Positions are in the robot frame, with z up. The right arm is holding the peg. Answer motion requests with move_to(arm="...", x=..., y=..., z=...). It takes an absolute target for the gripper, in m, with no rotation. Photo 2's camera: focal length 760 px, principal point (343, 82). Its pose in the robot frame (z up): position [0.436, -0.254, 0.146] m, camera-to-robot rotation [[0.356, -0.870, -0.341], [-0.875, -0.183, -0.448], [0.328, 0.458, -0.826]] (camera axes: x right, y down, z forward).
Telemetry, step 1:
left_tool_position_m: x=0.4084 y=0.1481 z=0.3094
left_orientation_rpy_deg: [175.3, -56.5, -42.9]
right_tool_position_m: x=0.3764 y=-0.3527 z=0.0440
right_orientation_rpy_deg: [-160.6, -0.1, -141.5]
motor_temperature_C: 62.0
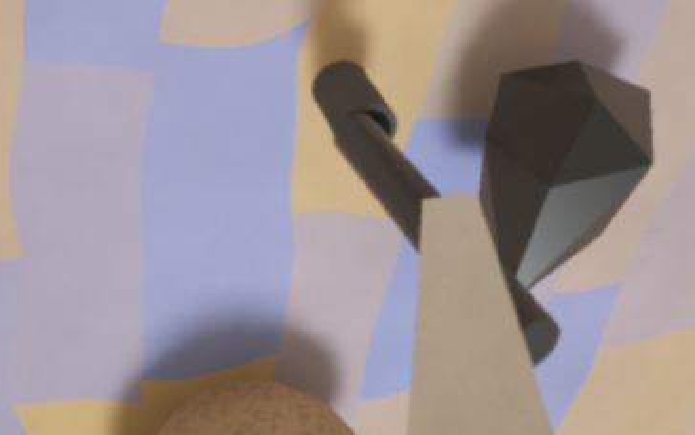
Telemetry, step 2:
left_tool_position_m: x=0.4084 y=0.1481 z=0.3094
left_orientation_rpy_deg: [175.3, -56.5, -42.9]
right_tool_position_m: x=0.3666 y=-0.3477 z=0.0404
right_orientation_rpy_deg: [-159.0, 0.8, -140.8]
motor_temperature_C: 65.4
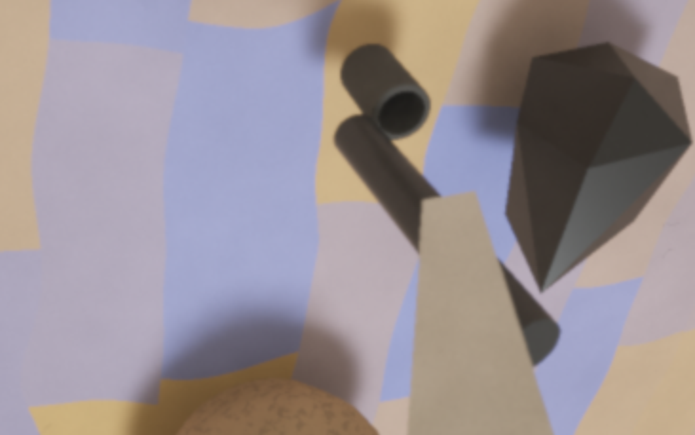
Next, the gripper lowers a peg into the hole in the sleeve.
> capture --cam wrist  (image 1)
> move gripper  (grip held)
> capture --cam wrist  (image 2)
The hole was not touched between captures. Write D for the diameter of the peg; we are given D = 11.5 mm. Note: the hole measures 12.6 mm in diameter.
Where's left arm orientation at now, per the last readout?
[175.3, -56.5, -42.9]
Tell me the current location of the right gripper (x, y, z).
x=0.3666 y=-0.3477 z=0.0404
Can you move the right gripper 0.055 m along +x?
move_to(arm="right", x=0.4216, y=-0.3477, z=0.0404)
